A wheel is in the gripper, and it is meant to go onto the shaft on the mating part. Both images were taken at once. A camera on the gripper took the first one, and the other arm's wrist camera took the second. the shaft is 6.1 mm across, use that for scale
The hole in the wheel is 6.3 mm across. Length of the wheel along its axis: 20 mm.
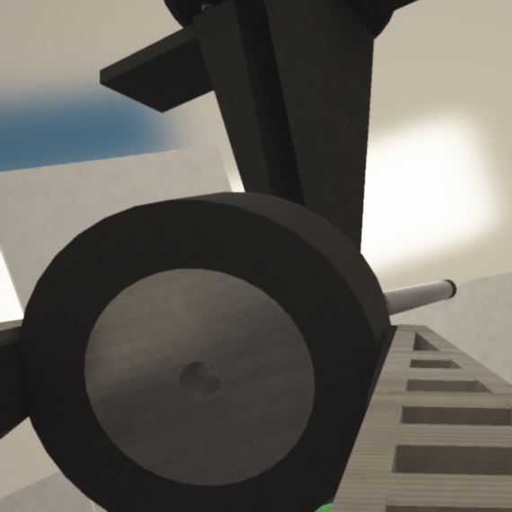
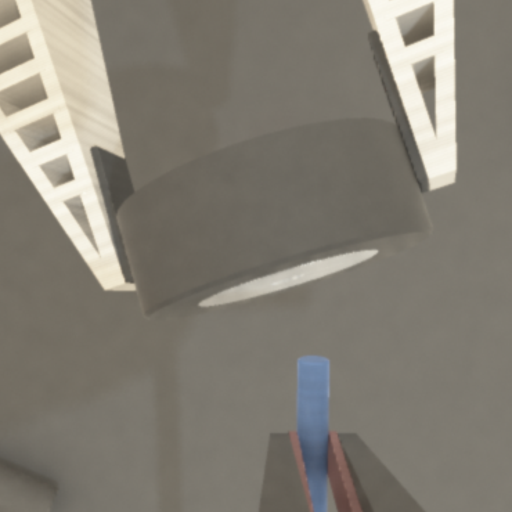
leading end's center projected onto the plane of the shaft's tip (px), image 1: (295, 325)
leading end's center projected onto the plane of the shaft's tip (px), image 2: (286, 359)
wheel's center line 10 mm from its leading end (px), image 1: (226, 356)
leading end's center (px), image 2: (287, 279)
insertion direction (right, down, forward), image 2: [0.00, 0.99, 0.11]
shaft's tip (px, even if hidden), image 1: (276, 330)
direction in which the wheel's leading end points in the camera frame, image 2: [0.28, 0.95, -0.15]
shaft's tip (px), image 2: (313, 359)
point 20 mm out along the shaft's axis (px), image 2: (315, 255)
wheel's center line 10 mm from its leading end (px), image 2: (272, 229)
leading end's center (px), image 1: (247, 336)
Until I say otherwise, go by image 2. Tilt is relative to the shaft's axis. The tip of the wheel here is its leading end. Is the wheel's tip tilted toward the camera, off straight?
Yes.
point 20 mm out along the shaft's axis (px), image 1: (208, 346)
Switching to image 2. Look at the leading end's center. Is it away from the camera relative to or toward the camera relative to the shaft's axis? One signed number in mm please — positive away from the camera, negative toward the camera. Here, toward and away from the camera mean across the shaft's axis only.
-0.8
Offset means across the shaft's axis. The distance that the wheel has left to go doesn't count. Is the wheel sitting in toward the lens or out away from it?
in
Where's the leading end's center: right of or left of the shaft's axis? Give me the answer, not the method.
left
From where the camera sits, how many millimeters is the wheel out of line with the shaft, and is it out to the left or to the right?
5.1 mm, to the left
